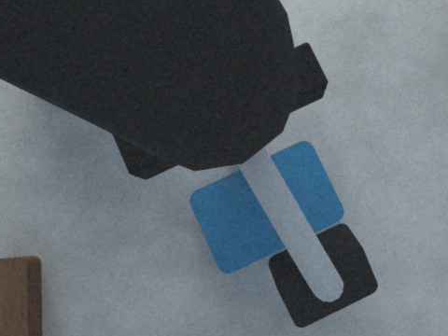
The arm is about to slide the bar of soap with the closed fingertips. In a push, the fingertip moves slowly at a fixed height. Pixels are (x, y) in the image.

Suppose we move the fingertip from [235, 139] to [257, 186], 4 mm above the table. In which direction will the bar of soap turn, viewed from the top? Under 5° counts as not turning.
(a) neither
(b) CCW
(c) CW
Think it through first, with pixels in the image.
In the image, it goes mostly down.
The center of mass is at [266, 206].
The push's line passes through the center of mass.
Pushing down, through the center of mass, slides it with almost no turn.
Answer: a
